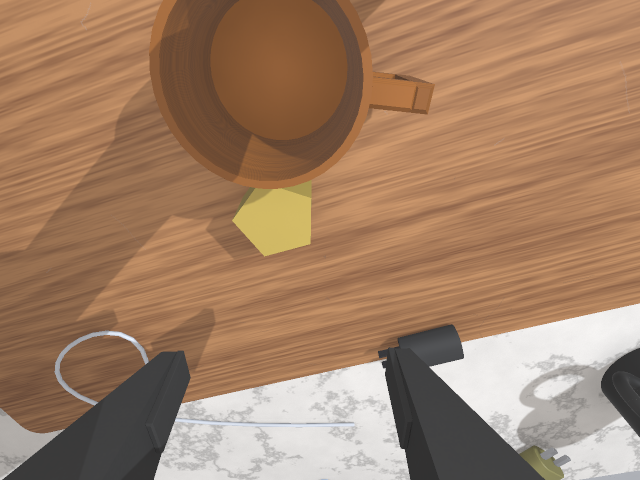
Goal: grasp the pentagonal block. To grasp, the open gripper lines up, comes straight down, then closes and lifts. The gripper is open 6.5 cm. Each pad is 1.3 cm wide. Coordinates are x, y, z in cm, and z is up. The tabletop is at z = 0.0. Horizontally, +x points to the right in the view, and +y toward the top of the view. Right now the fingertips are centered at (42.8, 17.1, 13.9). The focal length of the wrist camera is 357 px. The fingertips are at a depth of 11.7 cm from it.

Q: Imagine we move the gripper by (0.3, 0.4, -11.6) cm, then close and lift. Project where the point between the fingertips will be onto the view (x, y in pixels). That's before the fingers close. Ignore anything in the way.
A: (303, 207)

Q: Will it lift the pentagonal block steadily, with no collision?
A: No.
